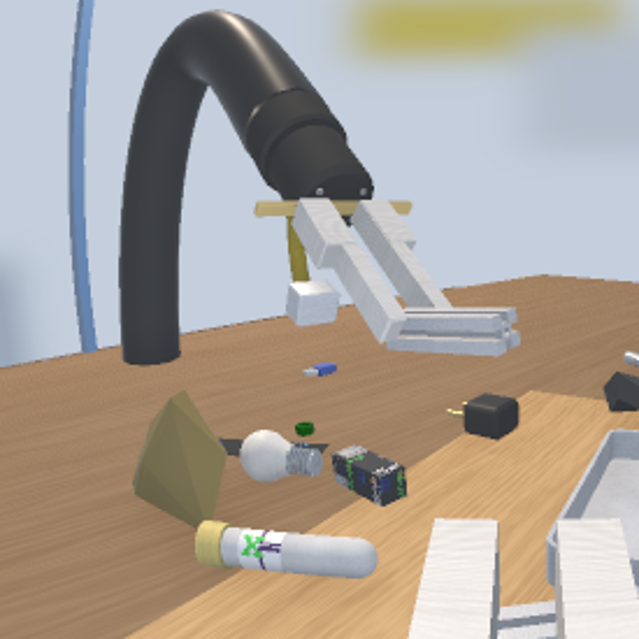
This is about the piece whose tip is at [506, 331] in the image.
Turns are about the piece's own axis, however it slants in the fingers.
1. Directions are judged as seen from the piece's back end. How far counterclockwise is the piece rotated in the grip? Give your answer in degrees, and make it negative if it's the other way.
-9
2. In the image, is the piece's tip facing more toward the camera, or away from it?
Toward
